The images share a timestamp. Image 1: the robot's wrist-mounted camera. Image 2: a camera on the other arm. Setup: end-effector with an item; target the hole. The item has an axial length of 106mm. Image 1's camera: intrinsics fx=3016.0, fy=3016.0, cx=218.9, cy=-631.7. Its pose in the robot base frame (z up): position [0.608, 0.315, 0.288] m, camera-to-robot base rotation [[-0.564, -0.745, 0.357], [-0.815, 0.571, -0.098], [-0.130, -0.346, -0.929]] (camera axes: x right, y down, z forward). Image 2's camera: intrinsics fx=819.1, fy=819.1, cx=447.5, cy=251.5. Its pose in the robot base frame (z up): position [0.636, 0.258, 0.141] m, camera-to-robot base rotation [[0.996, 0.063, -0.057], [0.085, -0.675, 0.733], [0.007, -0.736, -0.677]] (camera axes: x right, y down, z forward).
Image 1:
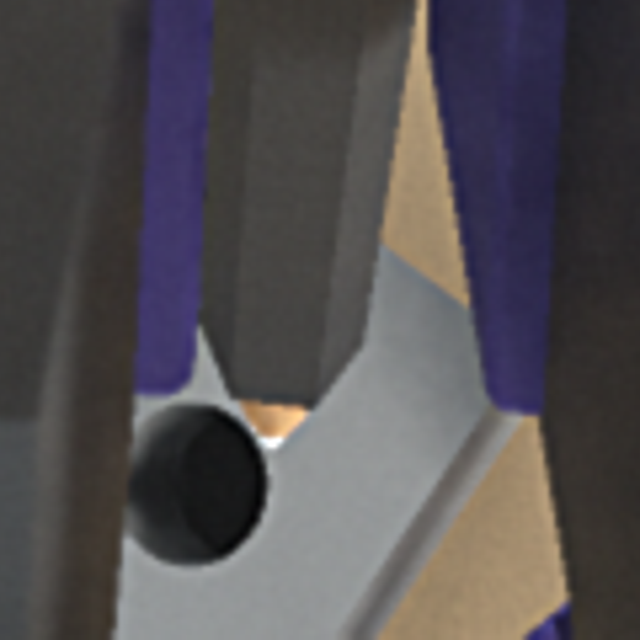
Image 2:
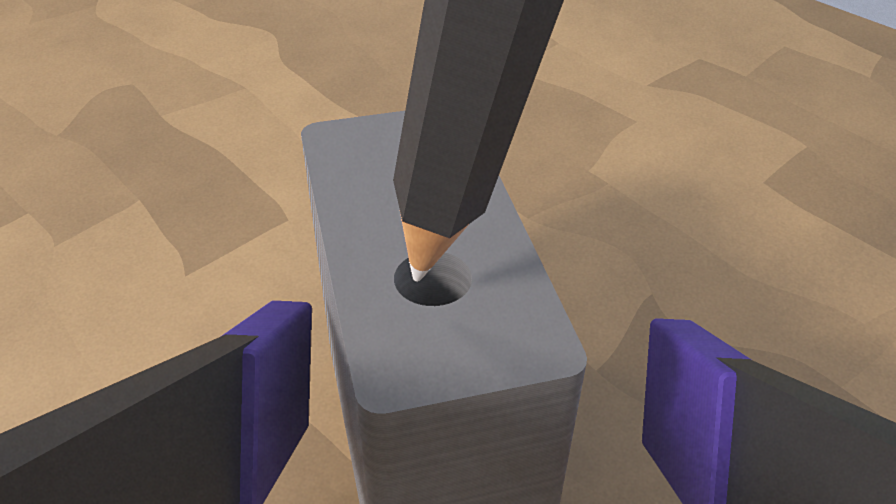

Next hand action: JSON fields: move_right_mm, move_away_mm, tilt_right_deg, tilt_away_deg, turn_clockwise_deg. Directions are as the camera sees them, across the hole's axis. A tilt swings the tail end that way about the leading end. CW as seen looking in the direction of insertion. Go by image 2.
{"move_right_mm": 2.2, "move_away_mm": 6.8, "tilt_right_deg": -8, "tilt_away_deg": 19, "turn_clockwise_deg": 0}
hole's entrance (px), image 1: (190, 483)
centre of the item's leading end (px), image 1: (269, 440)
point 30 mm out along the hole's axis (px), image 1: (124, 482)
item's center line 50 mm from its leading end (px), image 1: (300, 136)
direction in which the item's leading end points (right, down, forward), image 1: [-0.02, 0.62, 0.78]
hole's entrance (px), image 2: (433, 277)
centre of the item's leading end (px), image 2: (417, 277)
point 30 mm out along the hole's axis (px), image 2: (431, 97)
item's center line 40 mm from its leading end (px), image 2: (471, 76)
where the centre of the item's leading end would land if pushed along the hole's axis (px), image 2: (418, 312)
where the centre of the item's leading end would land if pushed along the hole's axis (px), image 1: (280, 441)
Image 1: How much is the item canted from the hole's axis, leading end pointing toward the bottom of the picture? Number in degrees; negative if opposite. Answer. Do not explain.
18.2
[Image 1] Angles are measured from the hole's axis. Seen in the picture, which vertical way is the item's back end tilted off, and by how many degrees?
Up, 18.2°
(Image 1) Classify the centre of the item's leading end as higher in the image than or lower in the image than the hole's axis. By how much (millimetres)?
higher, 2.8 mm
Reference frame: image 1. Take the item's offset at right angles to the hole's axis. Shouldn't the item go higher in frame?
No
